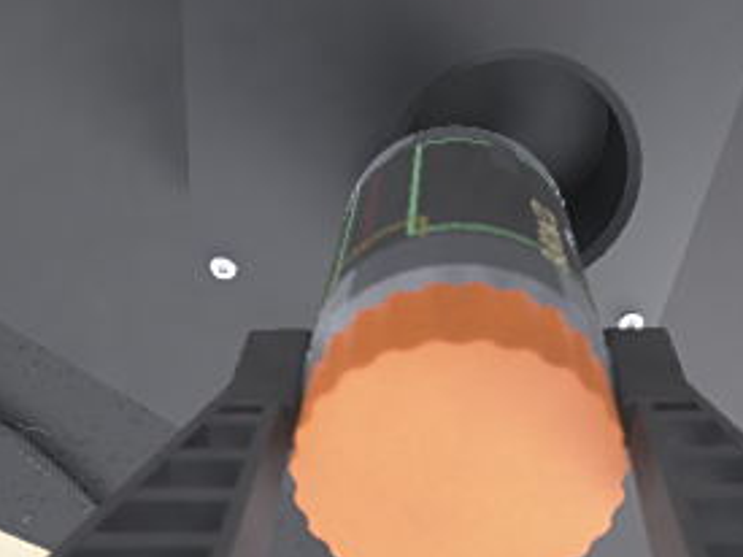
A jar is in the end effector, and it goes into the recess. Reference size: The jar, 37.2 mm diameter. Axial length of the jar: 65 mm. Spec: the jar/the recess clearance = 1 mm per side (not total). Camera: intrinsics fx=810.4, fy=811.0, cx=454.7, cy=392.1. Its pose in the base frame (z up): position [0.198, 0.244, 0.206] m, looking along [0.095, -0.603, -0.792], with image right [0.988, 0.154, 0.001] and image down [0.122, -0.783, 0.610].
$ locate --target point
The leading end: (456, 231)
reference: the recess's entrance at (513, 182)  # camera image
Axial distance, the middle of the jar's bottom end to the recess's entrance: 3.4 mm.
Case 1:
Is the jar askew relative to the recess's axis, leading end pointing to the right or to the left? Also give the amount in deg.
0°
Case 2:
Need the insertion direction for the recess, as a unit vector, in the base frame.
[0.00, 0.00, -1.00]
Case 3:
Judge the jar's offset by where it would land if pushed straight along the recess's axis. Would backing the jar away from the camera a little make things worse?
Yes
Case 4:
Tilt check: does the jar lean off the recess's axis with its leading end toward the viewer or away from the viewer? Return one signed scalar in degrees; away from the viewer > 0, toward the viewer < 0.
3
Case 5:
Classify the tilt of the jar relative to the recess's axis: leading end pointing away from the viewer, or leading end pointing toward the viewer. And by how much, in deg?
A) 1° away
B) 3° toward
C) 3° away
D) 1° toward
C
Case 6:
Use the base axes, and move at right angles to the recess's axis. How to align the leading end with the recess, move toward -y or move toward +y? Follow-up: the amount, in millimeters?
+y, 8.9 mm
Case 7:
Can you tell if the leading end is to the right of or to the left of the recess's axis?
Left
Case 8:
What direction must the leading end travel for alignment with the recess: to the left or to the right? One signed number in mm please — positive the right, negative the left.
10.3
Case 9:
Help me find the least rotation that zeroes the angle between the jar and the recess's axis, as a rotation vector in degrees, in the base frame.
[3, 0, 0]
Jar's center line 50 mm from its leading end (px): (458, 401)
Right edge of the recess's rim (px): (630, 172)
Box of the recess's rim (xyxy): [398, 62, 629, 283]
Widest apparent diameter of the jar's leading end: 193 px
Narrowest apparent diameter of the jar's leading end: 180 px
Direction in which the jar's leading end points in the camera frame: [0.00, -0.57, 0.82]
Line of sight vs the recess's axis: 23°
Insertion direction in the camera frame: [0.00, -0.61, 0.79]
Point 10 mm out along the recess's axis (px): (517, 207)
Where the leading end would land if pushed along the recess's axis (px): (456, 223)
